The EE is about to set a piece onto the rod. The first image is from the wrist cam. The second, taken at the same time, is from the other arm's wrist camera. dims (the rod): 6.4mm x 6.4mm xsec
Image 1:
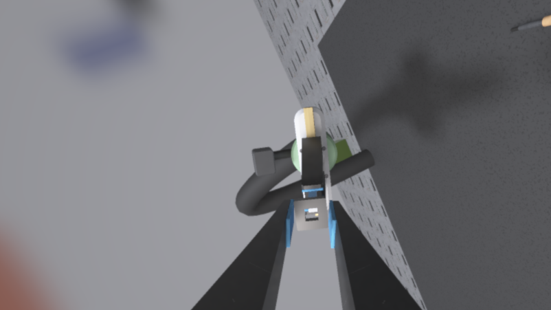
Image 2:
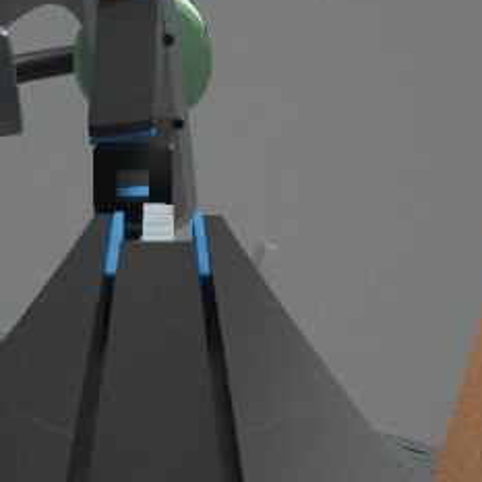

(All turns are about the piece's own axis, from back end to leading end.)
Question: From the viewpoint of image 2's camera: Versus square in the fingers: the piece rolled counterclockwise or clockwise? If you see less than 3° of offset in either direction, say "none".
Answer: clockwise
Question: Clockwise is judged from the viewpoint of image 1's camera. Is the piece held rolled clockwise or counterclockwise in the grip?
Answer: counterclockwise
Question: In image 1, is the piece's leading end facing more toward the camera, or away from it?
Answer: away
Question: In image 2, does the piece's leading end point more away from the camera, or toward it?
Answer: toward
